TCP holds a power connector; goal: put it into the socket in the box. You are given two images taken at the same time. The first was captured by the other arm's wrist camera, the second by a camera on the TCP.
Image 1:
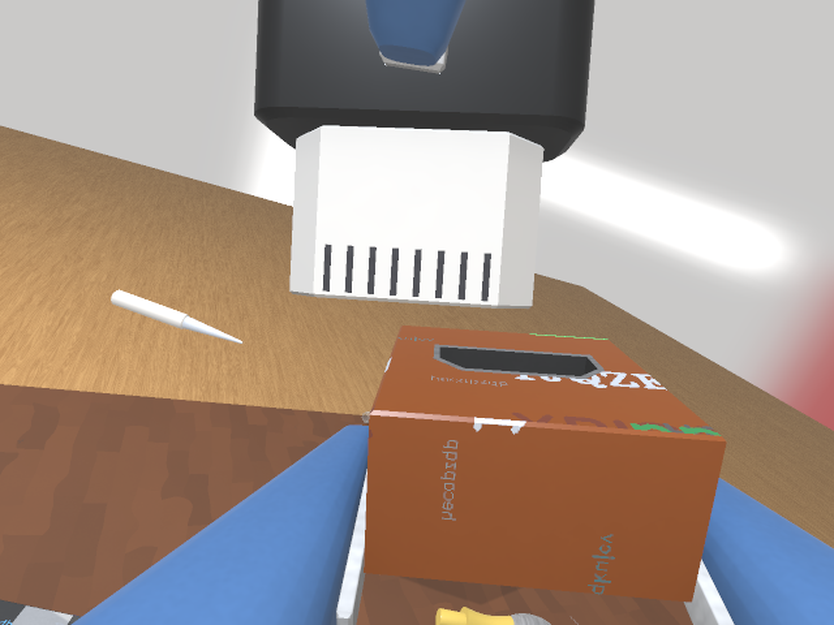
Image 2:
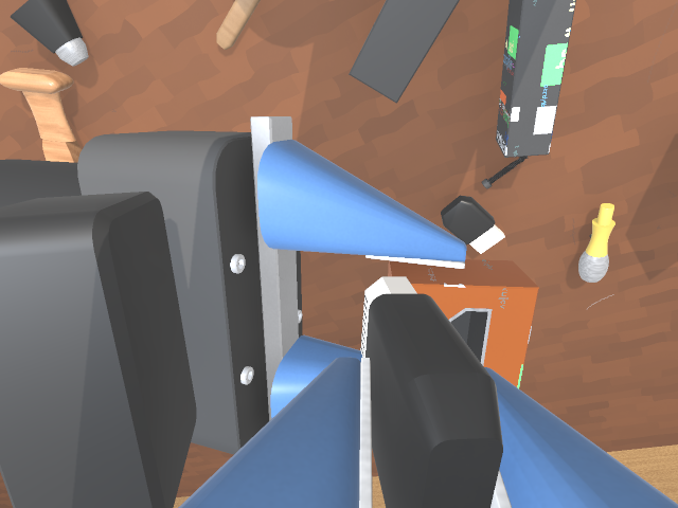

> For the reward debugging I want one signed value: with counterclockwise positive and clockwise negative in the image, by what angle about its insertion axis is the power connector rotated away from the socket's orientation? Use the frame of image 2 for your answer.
-2°
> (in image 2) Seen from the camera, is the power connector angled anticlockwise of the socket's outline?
No
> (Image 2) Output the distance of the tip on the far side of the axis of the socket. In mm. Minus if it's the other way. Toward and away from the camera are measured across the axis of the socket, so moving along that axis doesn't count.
-18.9
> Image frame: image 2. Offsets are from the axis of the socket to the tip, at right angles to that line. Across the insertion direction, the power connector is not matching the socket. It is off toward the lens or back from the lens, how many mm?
Toward the lens, 18.9 mm.
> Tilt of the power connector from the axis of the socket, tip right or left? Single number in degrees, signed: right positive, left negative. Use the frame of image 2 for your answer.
-9
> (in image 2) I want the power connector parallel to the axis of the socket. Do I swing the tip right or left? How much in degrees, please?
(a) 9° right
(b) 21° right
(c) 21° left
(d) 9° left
a
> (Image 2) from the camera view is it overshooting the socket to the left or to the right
to the left
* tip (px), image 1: (409, 301)
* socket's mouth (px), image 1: (517, 361)
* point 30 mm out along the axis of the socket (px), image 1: (543, 113)
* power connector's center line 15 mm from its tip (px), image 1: (420, 115)
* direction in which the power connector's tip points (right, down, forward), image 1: [-0.06, 1.00, 0.06]
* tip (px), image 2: (381, 320)
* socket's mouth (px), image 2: (465, 347)
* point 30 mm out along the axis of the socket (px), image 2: (506, 445)
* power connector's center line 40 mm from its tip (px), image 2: (454, 492)
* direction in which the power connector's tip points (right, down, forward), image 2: [-0.10, -0.33, 0.94]
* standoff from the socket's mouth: 11.4 mm
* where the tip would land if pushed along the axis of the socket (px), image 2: (379, 296)
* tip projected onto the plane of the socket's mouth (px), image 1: (402, 428)
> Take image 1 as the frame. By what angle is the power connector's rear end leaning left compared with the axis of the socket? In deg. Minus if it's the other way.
1
